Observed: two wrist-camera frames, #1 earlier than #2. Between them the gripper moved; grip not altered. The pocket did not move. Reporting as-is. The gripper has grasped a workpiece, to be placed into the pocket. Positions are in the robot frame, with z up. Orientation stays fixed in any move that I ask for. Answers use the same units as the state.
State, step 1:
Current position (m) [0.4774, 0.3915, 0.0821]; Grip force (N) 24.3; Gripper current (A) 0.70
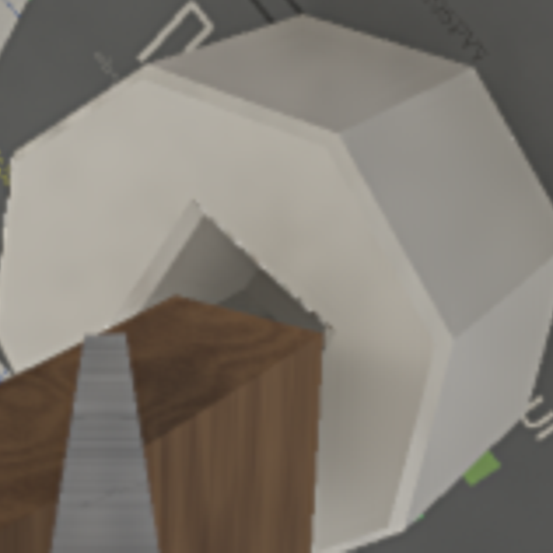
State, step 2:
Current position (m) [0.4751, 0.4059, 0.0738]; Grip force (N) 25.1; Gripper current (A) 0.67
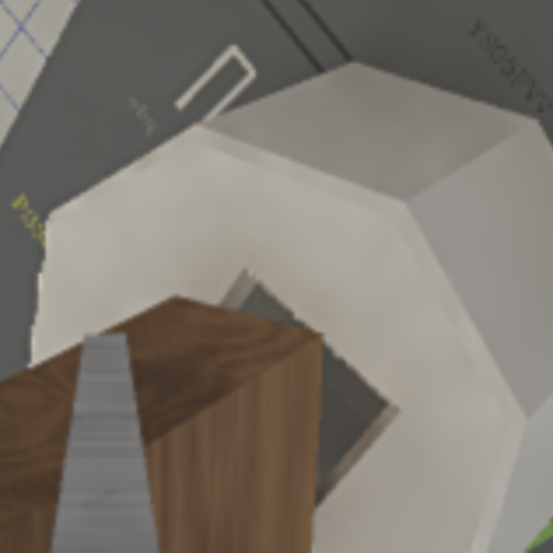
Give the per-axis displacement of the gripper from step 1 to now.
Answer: [-0.0023, 0.0144, -0.0083]
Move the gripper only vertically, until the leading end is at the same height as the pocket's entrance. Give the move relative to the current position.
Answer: [0.0000, 0.0000, -0.0001]
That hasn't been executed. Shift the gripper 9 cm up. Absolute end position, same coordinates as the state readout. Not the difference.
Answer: [0.4751, 0.4059, 0.1638]
